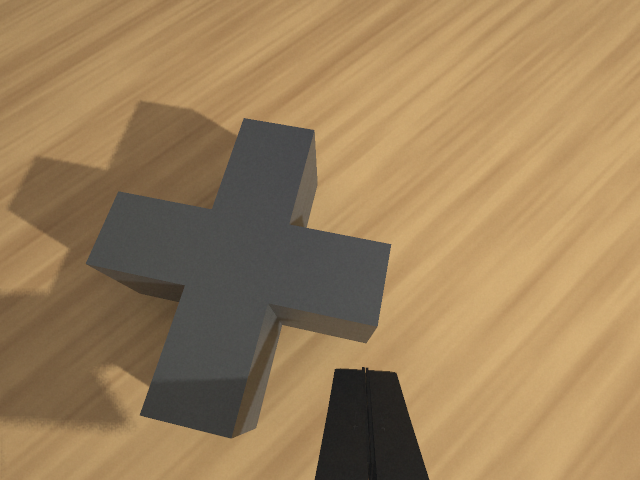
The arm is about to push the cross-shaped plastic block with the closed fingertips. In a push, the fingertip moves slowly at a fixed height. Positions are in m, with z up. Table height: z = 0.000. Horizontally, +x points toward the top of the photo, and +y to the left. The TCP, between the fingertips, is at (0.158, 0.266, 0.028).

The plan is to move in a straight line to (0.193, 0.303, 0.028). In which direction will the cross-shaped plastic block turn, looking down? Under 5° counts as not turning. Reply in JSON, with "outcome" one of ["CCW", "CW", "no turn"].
{"outcome": "no turn"}

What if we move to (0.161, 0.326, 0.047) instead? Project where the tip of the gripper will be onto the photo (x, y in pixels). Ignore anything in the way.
(89, 360)

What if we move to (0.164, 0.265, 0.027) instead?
(366, 354)

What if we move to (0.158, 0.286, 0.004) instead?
(295, 383)

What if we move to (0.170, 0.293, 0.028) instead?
(262, 329)
